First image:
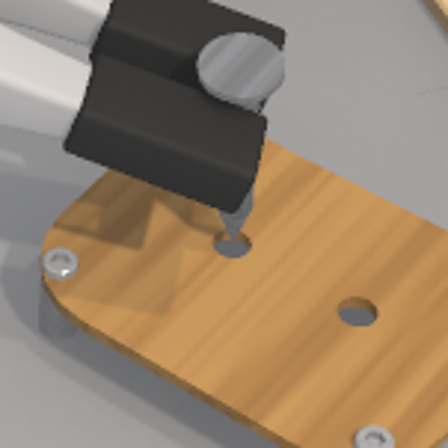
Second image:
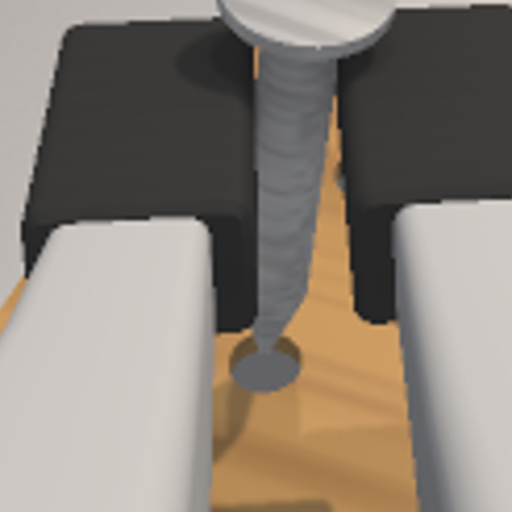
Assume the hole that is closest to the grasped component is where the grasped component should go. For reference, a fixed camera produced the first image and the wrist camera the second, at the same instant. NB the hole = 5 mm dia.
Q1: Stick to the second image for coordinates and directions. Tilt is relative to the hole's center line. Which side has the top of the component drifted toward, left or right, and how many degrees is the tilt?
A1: Right, 6°
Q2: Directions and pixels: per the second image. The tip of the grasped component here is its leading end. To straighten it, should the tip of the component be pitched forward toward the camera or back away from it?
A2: The tip should be pitched forward toward the camera.
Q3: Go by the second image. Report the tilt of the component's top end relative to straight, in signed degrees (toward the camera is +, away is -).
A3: +2°
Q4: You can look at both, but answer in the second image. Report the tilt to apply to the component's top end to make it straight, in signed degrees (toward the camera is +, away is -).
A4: -2°
